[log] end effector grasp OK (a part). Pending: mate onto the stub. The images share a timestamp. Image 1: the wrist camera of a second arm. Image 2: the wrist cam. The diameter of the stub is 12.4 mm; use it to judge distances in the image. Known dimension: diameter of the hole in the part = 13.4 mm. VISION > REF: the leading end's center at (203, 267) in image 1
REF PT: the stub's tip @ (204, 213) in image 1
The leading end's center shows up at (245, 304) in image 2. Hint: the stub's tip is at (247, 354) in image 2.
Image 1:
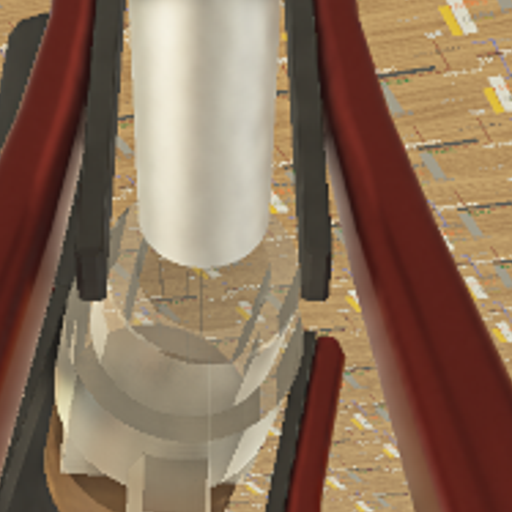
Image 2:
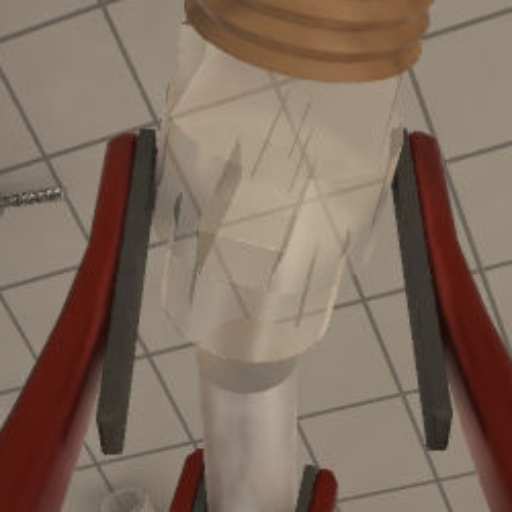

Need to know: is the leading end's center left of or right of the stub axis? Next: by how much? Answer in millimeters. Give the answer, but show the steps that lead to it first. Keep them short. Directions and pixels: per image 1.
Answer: Leading end at (203, 267), stub at (204, 213)
Gap along the axis ≈ 8.7 mm
Pushed straight on, it lands at (204, 213)
Its miss has a component of 0.1 px right
Scale that way ≈ 10.63 px/mm
Offset = 0.1 / 10.63 = 0.0 mm
So: 0.0 mm

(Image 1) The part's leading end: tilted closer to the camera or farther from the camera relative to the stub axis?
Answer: closer

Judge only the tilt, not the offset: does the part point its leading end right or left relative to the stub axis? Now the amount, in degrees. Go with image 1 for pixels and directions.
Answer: right, 9 deg
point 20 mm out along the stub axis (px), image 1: (203, 332)
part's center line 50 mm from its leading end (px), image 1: (141, 461)
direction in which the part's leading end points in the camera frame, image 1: [0.17, -0.64, -0.75]
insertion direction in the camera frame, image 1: [0.02, -0.73, -0.68]
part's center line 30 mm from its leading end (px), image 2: (291, 82)
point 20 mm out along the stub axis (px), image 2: (243, 232)
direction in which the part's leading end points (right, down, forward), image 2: [-0.19, 0.81, 0.56]
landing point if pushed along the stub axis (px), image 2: (247, 354)
